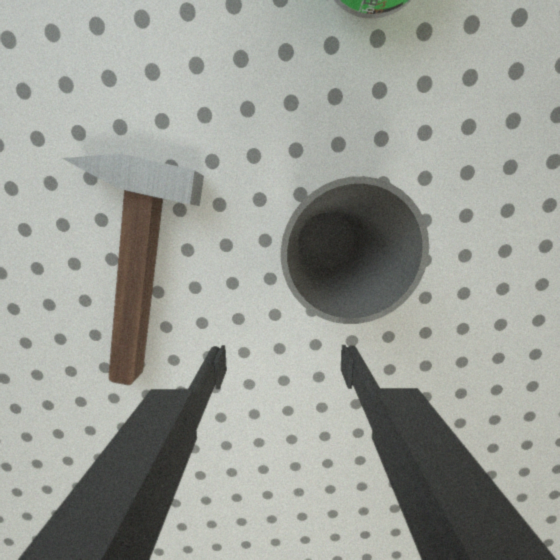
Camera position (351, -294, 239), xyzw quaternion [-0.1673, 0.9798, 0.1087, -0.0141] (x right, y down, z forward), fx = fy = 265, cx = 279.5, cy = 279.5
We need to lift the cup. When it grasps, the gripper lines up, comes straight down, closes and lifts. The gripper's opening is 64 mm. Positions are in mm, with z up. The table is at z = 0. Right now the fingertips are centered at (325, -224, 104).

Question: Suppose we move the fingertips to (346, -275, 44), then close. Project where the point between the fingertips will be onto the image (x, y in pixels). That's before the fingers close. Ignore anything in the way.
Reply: (280, 248)

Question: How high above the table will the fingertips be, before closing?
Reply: 44 mm

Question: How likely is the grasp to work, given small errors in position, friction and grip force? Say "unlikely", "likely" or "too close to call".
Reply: likely
